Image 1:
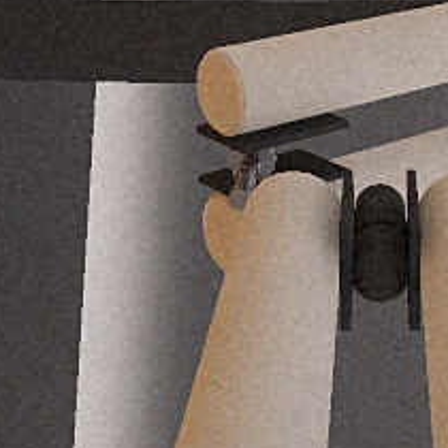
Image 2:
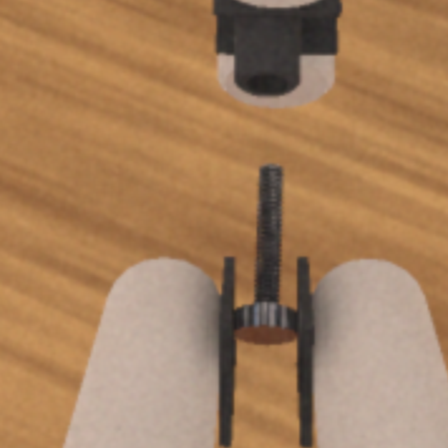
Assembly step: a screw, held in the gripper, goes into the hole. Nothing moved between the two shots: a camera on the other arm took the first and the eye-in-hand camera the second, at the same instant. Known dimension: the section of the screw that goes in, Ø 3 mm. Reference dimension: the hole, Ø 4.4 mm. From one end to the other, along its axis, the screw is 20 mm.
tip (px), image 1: (239, 200)
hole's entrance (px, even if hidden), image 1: (379, 206)
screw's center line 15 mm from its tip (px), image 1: (250, 166)
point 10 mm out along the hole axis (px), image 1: (379, 181)
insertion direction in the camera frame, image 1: [-0.01, 0.24, -0.97]
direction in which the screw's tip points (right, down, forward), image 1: [-0.01, 0.22, -0.98]
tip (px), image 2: (271, 168)
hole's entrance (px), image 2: (267, 83)
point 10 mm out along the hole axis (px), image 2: (266, 172)
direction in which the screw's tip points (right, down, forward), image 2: [0.04, -0.89, 0.46]
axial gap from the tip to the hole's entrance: 0.8 mm
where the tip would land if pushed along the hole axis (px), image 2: (271, 162)
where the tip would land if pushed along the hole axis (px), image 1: (238, 202)
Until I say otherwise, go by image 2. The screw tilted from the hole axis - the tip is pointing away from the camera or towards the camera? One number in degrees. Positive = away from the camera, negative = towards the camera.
0
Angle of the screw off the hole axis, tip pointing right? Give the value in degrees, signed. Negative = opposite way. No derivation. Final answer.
1
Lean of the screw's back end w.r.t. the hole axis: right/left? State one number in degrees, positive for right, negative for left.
-1
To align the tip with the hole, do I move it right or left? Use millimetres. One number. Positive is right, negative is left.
-0.6
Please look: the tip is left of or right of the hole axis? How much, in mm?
right, 0.6 mm
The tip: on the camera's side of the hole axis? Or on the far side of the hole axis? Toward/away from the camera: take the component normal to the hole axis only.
far side
